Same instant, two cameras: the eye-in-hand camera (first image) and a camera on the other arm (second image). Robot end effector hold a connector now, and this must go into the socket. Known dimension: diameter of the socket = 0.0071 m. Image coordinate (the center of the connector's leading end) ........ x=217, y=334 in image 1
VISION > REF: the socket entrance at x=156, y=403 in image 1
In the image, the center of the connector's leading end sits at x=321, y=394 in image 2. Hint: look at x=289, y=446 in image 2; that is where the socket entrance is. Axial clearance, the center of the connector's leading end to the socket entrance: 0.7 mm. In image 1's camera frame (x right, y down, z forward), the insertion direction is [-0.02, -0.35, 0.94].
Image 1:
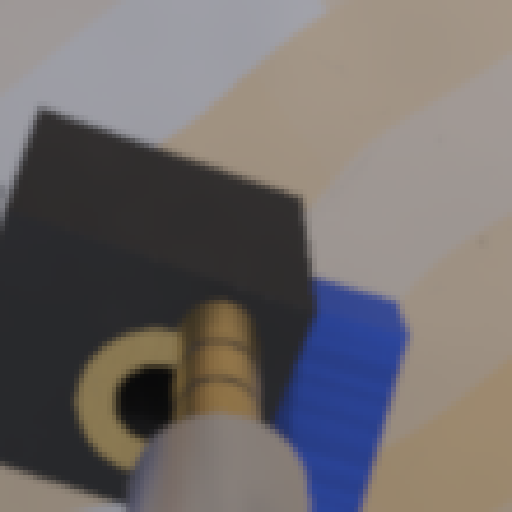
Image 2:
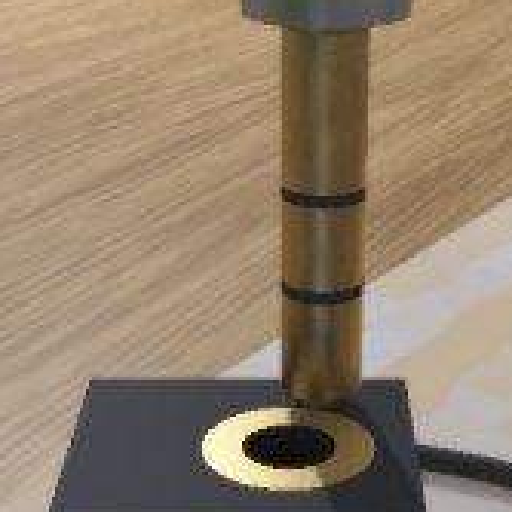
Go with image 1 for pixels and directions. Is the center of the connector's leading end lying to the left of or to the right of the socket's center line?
Right
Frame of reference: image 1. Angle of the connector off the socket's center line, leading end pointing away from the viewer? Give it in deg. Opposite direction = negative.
0
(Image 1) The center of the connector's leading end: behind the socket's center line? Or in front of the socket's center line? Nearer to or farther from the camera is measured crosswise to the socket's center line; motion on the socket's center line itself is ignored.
In front
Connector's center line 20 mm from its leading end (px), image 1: x=217, y=435
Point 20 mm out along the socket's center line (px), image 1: x=149, y=510
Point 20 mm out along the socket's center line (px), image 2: x=289, y=190
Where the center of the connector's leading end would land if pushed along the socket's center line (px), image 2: x=320, y=401
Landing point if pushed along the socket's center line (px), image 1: x=217, y=331
